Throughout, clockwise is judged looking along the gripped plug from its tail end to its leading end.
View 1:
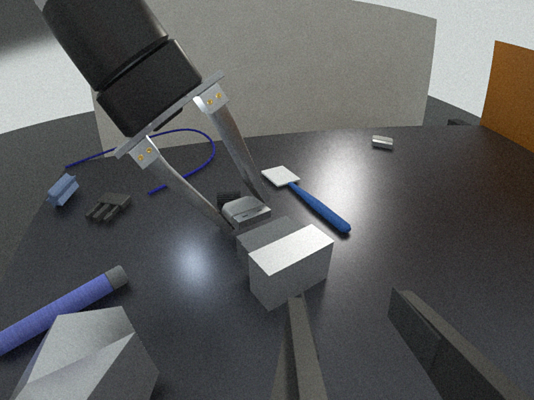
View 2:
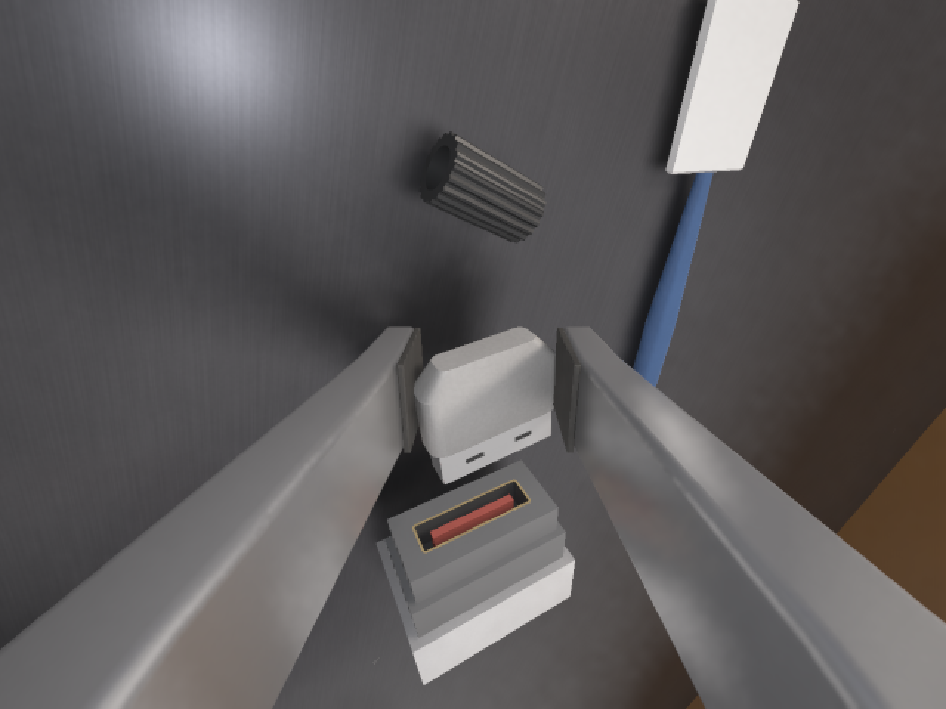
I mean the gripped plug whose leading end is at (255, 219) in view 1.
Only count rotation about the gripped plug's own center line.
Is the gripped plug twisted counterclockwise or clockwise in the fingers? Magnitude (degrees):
counterclockwise, 29°
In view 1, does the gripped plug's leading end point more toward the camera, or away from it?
toward
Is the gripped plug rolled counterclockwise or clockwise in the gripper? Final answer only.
counterclockwise
